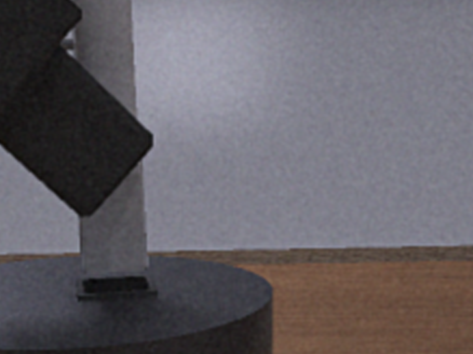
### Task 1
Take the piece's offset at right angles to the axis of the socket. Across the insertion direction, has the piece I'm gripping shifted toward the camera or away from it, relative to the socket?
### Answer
It has shifted toward the camera.
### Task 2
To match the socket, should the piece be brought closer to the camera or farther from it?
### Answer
Farther
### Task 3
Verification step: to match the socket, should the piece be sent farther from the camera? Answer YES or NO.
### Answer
YES
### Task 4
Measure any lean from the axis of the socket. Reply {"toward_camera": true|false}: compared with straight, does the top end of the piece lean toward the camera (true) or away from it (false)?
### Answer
{"toward_camera": false}
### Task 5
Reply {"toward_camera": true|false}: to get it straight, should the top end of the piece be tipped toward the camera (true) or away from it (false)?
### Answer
{"toward_camera": true}
